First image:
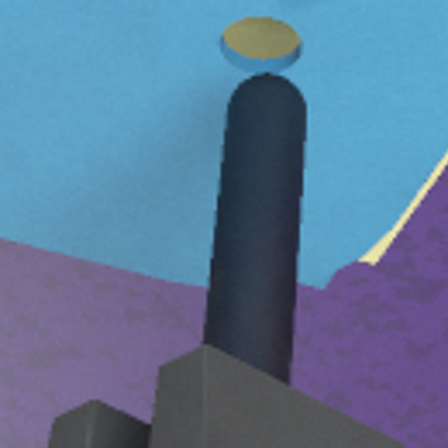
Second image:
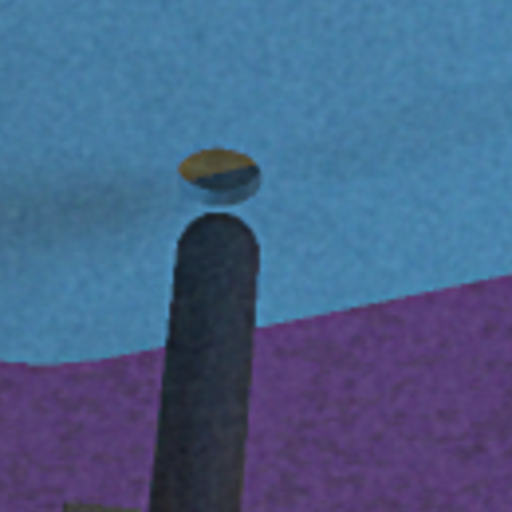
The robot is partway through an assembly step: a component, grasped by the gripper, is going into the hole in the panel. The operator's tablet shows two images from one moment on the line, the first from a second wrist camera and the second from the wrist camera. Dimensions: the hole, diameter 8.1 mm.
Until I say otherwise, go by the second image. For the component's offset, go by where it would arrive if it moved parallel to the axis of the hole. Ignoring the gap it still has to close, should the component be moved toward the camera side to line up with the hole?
Yes
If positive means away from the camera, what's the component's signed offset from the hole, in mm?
+1.2 mm
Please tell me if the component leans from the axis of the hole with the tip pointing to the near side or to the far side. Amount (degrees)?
2 deg to the near side
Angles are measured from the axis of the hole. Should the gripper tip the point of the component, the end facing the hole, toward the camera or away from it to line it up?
Away from it
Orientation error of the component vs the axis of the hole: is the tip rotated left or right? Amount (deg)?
3 deg right
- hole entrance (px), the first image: [260, 45]
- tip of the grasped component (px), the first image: [269, 82]
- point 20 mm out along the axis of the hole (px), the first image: [248, 208]
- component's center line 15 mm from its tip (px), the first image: [258, 213]
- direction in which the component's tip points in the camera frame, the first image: [0.08, -0.76, 0.65]
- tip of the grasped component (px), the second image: [220, 221]
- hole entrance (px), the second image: [218, 178]
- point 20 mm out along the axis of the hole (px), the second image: [215, 353]
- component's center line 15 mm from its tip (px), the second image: [208, 357]
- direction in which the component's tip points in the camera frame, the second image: [0.08, -0.76, 0.65]
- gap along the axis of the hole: 4.3 mm
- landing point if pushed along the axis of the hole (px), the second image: [221, 186]
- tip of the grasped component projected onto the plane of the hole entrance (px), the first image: [271, 50]
